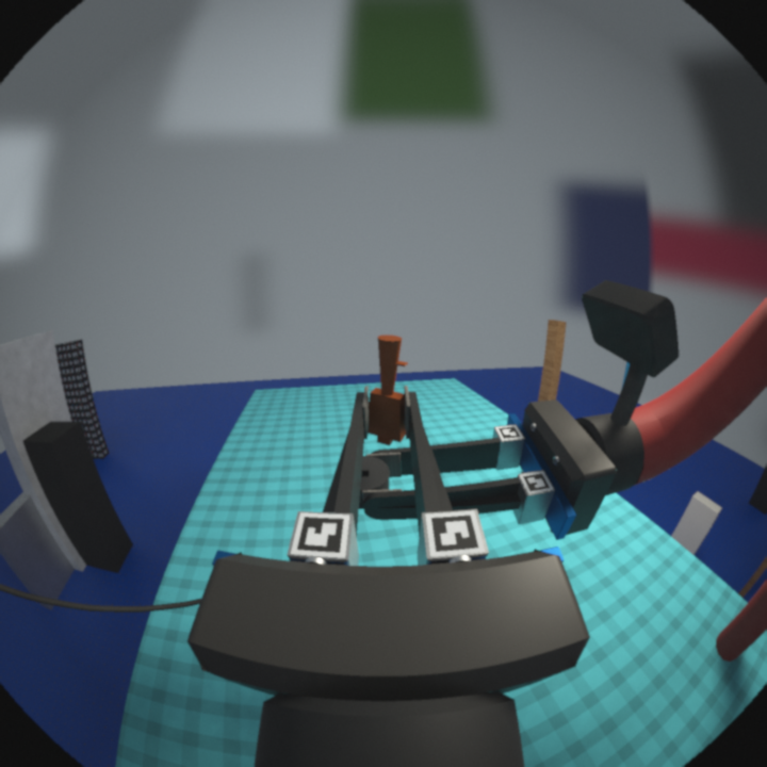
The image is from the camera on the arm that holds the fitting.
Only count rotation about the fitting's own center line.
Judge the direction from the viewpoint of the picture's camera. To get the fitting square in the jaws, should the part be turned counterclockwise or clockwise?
Counterclockwise
